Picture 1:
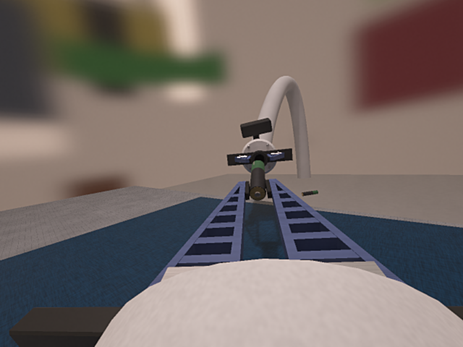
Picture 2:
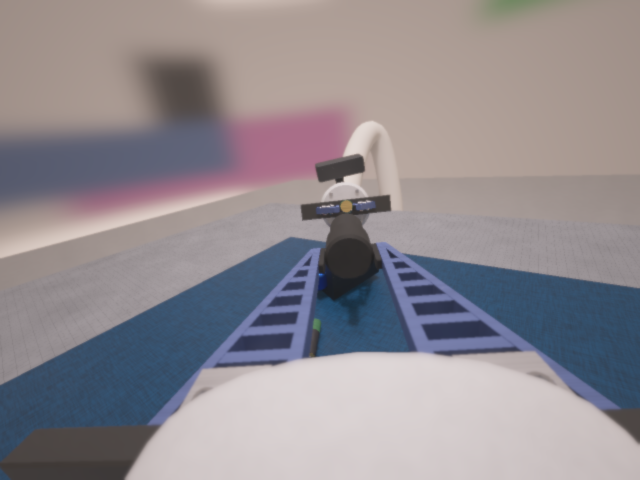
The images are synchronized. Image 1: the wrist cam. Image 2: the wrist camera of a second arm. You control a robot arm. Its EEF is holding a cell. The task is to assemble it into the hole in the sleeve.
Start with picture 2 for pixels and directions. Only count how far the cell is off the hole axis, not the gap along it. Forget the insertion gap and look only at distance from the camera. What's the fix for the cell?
Move it toward the camera.

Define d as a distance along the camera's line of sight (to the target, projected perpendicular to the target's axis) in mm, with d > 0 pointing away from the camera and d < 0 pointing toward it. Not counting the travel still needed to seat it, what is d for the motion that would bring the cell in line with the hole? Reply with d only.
-2

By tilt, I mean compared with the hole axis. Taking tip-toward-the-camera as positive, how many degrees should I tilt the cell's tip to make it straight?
-18 degrees

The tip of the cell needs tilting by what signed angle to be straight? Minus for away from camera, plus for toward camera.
-18°

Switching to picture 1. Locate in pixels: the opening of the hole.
(259, 159)

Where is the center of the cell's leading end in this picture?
(258, 166)

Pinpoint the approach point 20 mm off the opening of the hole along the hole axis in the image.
(259, 160)

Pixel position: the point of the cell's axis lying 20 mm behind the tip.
(257, 176)

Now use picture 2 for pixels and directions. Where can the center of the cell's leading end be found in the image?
(346, 206)

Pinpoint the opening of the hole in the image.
(346, 229)

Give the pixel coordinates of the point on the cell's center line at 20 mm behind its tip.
(347, 207)

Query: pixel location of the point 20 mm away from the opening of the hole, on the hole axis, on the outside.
(345, 219)

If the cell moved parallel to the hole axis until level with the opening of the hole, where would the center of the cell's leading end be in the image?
(349, 231)

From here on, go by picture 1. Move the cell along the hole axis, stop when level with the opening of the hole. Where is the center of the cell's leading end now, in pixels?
(258, 161)

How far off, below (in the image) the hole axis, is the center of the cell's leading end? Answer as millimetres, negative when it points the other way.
2

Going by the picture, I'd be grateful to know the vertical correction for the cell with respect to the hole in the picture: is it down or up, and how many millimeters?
Up, 2 mm
